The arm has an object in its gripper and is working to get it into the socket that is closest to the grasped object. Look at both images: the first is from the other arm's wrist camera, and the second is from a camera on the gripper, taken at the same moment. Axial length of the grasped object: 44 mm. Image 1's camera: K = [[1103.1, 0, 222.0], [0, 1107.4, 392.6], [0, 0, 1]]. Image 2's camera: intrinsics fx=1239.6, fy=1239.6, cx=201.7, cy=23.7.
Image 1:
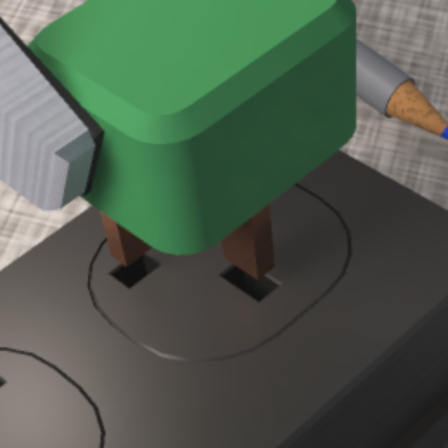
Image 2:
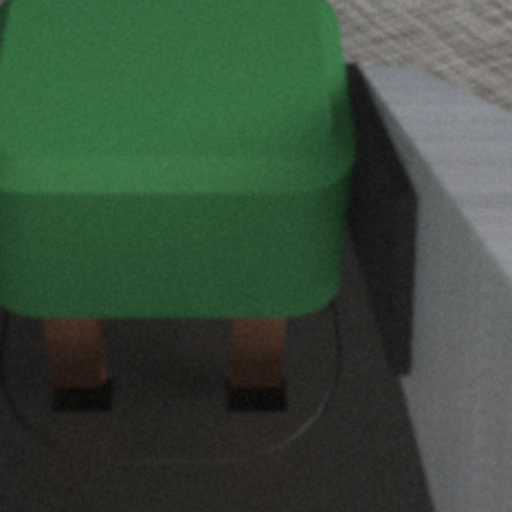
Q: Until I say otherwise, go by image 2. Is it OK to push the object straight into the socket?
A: Yes. It's lined up and straight, so slide it straight in.
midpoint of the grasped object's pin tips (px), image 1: (218, 243)
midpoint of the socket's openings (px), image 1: (219, 258)
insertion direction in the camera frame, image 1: [0.10, 0.61, 0.79]
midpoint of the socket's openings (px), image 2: (170, 330)
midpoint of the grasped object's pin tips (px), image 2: (168, 313)
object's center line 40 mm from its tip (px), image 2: (162, 88)
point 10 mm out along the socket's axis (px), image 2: (169, 282)
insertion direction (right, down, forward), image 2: [0.00, 0.77, 0.64]
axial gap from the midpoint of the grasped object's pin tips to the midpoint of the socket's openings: 3.6 mm
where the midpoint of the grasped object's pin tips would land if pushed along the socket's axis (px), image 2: (169, 330)
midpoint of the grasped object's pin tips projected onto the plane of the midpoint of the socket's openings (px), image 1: (220, 258)
